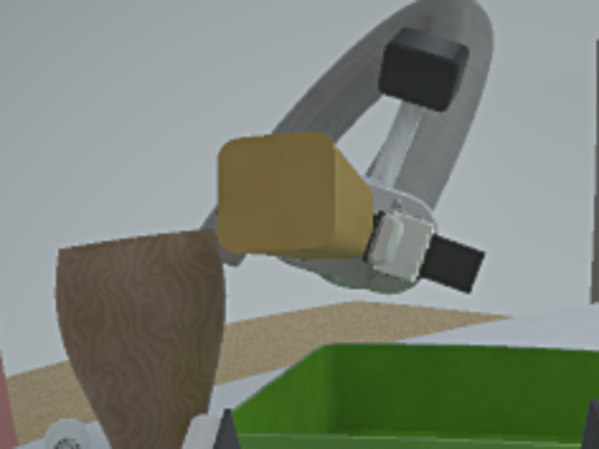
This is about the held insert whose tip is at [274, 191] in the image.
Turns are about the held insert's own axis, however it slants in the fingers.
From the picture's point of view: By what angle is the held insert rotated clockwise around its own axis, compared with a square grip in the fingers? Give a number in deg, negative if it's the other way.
-20

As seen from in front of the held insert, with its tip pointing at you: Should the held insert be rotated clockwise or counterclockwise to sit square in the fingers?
clockwise

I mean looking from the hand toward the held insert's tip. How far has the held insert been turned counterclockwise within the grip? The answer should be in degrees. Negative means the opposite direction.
-20

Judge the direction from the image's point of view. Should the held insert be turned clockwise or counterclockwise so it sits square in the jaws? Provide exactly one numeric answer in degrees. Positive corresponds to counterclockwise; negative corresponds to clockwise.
-20
